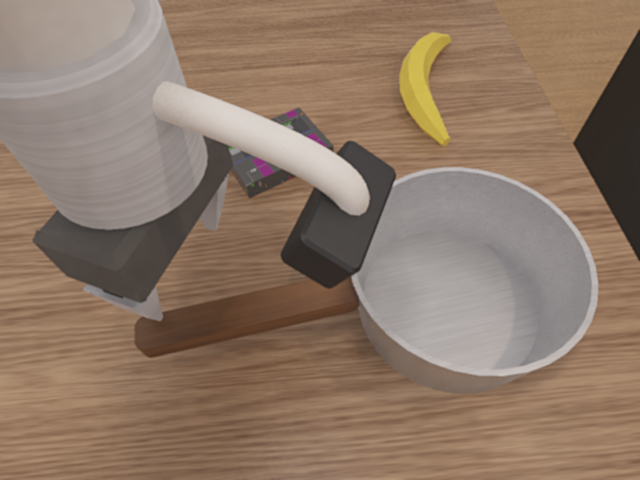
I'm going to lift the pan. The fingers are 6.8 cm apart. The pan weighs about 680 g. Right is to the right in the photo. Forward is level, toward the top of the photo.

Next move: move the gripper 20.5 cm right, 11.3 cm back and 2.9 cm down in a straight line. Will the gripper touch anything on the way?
Yes.
